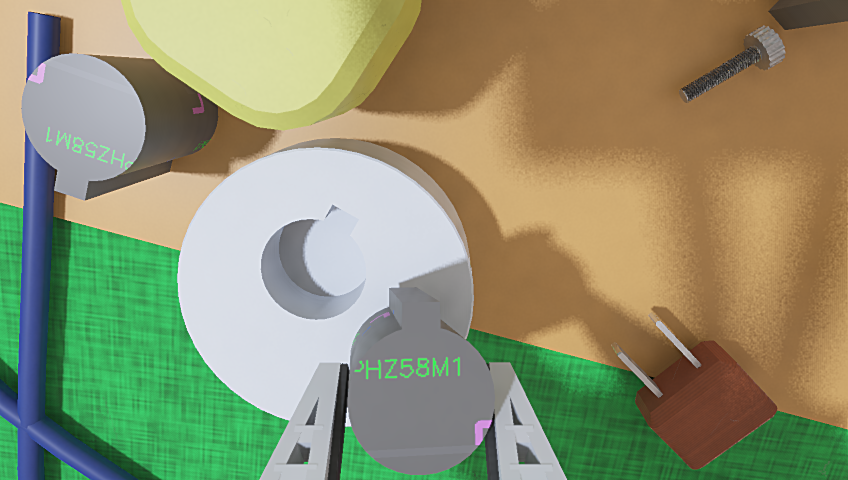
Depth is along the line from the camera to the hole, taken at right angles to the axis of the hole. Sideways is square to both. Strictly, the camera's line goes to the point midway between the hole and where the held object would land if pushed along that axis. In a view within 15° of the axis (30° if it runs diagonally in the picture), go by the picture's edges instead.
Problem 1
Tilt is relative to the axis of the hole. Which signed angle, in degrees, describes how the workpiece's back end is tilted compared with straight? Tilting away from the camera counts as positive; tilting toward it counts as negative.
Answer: -19°
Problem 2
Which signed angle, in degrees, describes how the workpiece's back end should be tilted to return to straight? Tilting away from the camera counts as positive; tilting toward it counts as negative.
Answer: +19°
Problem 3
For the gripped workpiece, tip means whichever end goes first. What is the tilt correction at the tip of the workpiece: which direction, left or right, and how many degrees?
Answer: Right, 2°
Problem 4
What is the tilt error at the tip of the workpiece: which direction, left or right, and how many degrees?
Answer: Left, 2°
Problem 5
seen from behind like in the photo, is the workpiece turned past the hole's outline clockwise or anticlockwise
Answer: anticlockwise
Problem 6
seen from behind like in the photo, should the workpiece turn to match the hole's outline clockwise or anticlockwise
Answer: clockwise
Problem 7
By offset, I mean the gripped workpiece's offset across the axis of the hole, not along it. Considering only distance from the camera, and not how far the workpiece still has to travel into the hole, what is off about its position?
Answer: It is too far from the camera
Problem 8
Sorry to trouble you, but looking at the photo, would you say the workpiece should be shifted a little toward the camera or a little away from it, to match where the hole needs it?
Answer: toward
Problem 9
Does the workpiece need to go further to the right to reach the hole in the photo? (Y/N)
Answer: N
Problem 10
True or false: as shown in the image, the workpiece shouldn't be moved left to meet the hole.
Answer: False
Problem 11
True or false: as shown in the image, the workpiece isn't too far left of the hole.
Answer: True
